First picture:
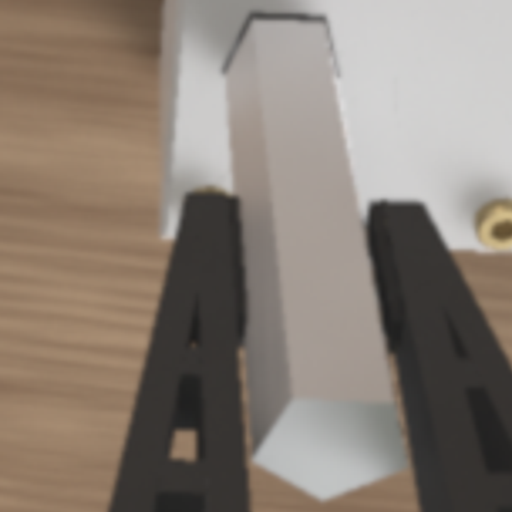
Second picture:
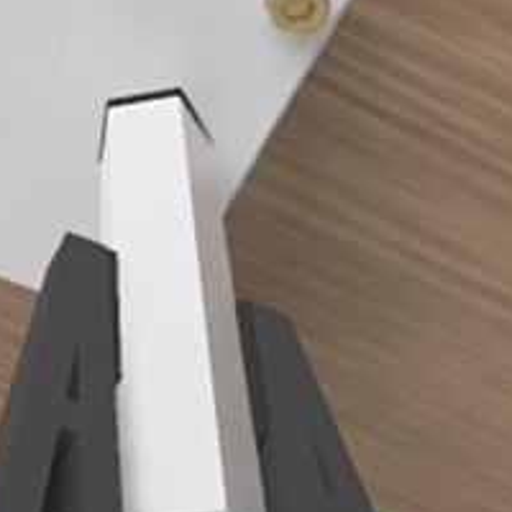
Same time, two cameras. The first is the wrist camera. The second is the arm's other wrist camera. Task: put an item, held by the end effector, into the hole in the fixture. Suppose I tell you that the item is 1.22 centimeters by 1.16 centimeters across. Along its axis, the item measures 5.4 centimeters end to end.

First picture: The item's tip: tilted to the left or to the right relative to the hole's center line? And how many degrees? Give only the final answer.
0°

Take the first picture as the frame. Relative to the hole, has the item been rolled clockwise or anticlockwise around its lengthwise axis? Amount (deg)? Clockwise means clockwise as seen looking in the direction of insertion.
0°

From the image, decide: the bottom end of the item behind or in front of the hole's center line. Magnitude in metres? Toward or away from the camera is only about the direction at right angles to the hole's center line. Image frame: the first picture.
0.000 m
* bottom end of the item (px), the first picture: (283, 62)
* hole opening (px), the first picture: (282, 58)
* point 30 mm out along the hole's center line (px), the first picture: (305, 237)
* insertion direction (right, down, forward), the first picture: [0.04, -0.64, 0.77]
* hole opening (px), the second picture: (153, 136)
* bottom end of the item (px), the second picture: (152, 143)
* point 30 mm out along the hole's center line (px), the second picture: (168, 325)
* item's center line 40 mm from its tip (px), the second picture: (174, 421)
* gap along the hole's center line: 0.001 m
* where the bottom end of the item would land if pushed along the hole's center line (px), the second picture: (152, 137)
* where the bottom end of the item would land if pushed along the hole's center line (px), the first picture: (282, 56)
